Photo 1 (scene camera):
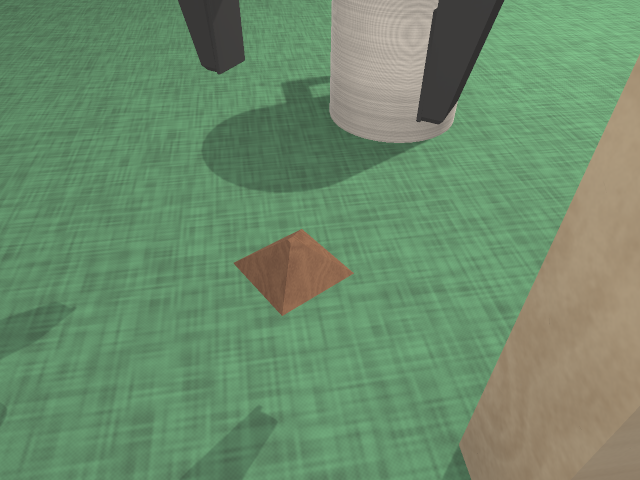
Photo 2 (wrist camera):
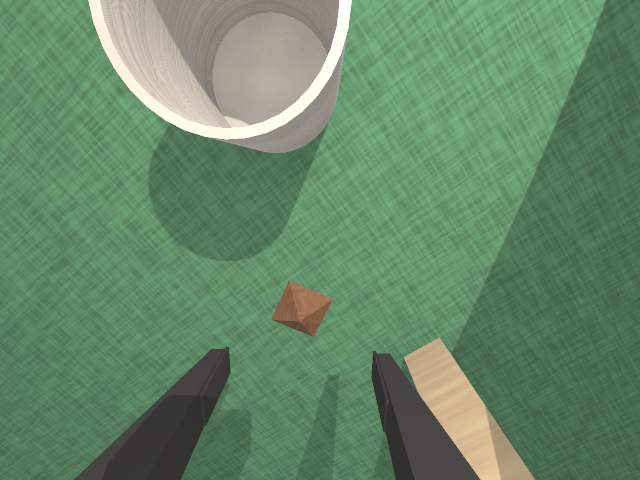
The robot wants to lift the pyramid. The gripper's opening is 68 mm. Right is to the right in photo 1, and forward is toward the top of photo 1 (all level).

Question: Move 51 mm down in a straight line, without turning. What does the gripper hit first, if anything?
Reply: Nothing
